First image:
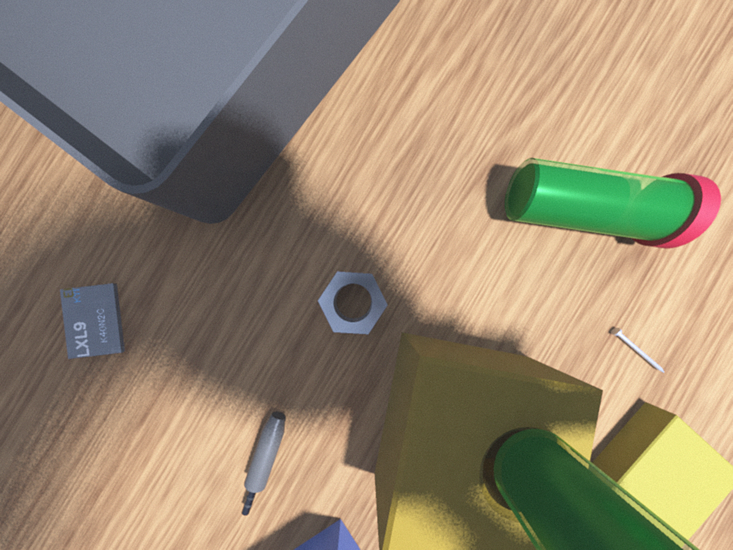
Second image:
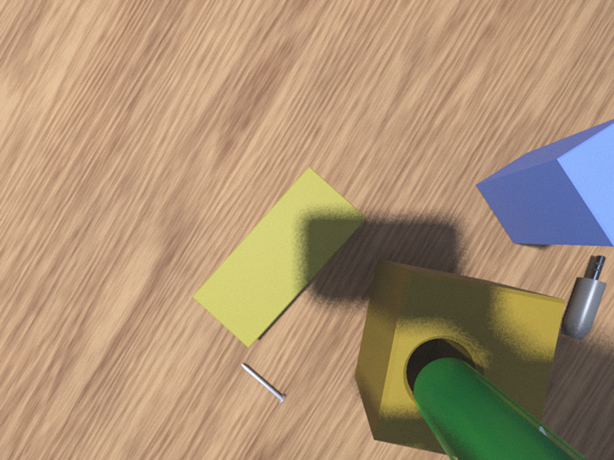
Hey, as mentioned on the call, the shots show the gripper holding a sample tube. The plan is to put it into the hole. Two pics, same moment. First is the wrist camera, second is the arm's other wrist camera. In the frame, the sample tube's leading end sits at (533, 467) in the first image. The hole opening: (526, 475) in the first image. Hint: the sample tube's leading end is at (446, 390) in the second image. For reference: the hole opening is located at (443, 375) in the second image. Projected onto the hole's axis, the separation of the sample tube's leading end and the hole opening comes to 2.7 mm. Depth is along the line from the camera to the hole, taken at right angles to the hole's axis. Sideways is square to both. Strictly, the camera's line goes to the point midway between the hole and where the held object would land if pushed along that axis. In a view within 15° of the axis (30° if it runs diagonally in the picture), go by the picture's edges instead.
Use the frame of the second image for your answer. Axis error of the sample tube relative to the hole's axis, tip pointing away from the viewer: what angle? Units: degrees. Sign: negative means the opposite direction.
-1
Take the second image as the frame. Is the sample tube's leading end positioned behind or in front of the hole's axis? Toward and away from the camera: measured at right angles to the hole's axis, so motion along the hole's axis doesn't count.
Behind
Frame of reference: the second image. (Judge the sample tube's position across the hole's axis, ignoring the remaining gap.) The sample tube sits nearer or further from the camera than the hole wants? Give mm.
Further, 2.7 mm.
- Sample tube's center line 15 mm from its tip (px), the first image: (566, 505)
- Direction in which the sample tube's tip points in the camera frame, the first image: [0.00, 0.00, 1.00]
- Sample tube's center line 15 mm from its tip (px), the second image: (474, 421)
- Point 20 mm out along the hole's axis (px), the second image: (480, 414)
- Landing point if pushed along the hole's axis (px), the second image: (442, 385)
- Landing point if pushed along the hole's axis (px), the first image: (528, 462)
